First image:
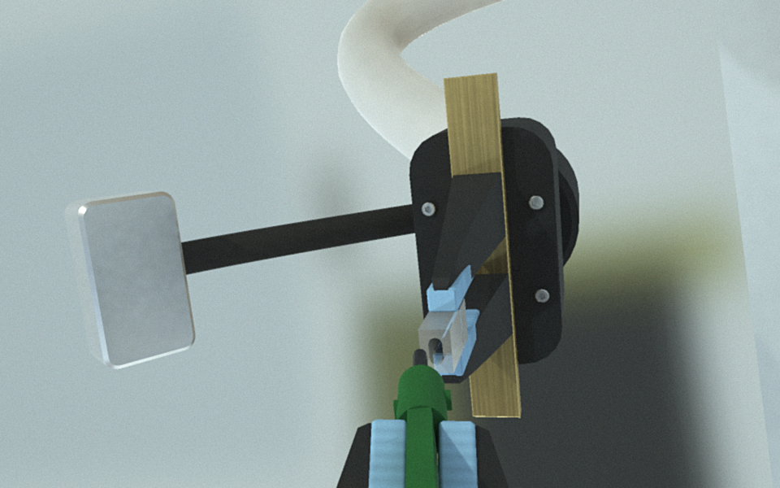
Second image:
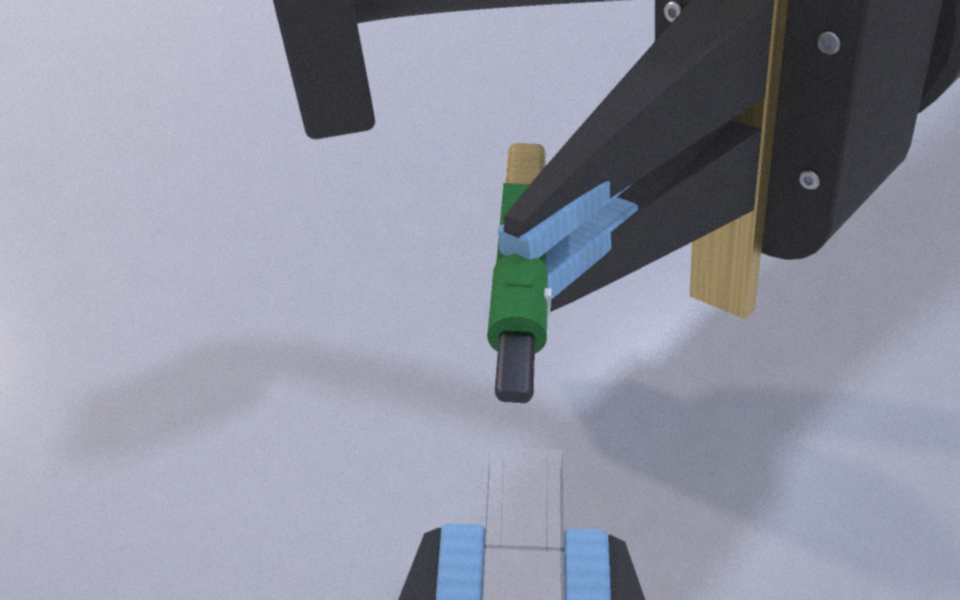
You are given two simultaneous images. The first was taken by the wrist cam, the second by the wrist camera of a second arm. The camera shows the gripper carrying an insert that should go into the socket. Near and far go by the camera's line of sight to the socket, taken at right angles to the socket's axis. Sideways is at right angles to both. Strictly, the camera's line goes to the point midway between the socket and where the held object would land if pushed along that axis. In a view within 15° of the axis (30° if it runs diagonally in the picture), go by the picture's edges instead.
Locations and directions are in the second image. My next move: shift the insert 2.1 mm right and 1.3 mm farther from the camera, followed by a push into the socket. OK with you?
Not yet. Tilt the insert's tail end 12 degrees closer to the camera, pivoting on its tip. Then make that move, and push it straight in.
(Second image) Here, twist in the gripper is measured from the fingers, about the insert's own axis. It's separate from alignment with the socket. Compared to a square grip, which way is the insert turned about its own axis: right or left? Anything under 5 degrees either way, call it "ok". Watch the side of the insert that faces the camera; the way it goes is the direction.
Right
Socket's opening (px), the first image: [435, 351]
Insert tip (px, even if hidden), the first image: [420, 360]
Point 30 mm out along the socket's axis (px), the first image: [407, 408]
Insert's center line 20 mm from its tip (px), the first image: [421, 400]
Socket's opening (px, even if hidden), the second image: [525, 460]
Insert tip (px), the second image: [513, 397]
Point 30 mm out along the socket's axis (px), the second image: [528, 305]
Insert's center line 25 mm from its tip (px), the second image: [519, 298]
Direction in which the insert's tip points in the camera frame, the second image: [-0.07, 0.63, -0.77]
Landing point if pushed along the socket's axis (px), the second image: [512, 455]
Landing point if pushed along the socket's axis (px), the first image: [429, 343]
